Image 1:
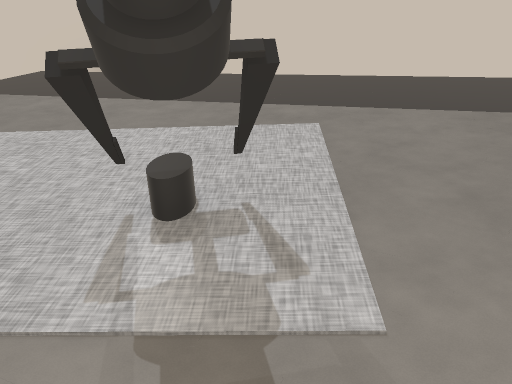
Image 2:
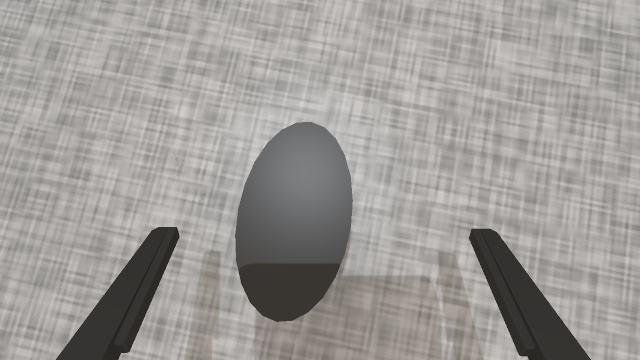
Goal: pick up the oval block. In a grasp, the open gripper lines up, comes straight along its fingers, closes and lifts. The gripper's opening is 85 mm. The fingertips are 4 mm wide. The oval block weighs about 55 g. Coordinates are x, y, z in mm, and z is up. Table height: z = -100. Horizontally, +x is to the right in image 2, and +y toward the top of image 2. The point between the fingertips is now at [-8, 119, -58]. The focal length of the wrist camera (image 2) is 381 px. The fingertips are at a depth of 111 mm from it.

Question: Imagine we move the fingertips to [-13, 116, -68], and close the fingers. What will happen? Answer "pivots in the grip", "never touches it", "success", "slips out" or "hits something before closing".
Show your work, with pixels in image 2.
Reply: Open fingertips: [175, 241] and [443, 243]
Their height above the table: 32 mm
Way in: clear.
The fingers overlap it by 6 mm from their tips.
Width at the pads: 34 mm
Once gripped, the pads press on it about 10° from head-on.
Weight: about 55 g
Center of mass: [298, 220]
The pads can hold that.
Answer: success

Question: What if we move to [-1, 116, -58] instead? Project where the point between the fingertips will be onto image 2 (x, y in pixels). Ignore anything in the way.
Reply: [346, 241]

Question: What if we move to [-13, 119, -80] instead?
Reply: [308, 233]

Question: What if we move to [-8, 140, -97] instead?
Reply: [323, 181]

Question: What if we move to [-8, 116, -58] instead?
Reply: [322, 242]
